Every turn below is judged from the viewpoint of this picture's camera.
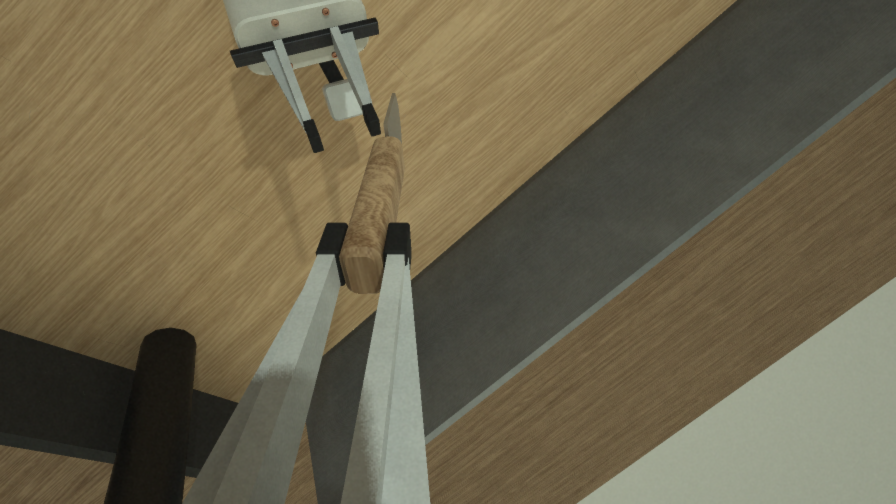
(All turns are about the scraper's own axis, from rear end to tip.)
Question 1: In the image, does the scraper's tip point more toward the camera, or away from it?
Away

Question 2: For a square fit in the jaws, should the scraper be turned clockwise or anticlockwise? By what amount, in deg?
Clockwise, 3°
